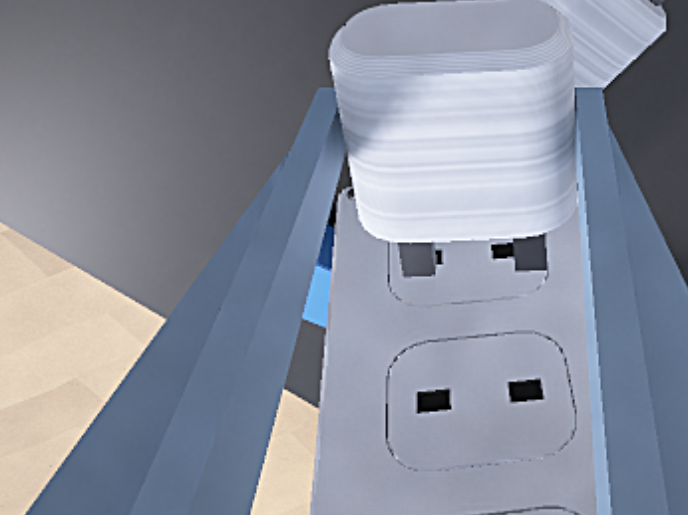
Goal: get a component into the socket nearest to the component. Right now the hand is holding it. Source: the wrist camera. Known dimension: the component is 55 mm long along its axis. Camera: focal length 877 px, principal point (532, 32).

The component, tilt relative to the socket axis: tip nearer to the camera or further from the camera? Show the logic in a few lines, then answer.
Tip at (475, 268)
50 mm back along its center line: (453, 51)
If it were straight, that would be at (466, 56)
The difference has a component of 5.0 px further from the camera
At about 3.17 px/mm, that's 5.0 / 3.17 = 1.6 mm
Its tail end leans asin(1.6 / 50) = 2° that way, so its tip points nearer to the camera
So: Nearer
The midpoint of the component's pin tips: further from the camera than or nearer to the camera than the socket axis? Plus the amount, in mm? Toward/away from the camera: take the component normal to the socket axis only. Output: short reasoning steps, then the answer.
Tip at (475, 268), socket at (479, 395)
Gap along the axis ≈ 52.3 mm
Pushed straight in, it lands at (483, 431)
Its miss has a component of 35.8 px nearer to the camera
Scale that way ≈ 3.8 px/mm
Offset = 35.8 / 3.8 = 9.4 mm
So: Nearer, 9.4 mm
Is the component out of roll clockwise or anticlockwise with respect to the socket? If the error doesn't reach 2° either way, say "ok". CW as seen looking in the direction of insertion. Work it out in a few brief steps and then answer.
Across its tip, its midline runs from (404, 271) to (547, 264)
Matched to the socket, that would run from (404, 277) to (546, 259)
So it's rolled about 6° clockwise
So: Clockwise
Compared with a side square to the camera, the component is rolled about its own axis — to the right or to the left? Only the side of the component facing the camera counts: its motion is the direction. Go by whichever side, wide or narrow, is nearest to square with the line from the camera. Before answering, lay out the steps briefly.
Across its tip, its midline runs from (404, 271) to (547, 264)
Square to the camera, that would run from (404, 277) to (546, 259)
So it's rolled about 6° to the left
So: Left
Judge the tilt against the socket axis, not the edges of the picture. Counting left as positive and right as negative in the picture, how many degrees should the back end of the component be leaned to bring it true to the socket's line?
-2°
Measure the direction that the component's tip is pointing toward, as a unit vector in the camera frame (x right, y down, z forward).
[0.04, 0.87, 0.49]
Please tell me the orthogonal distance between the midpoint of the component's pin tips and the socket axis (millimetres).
9.4 mm
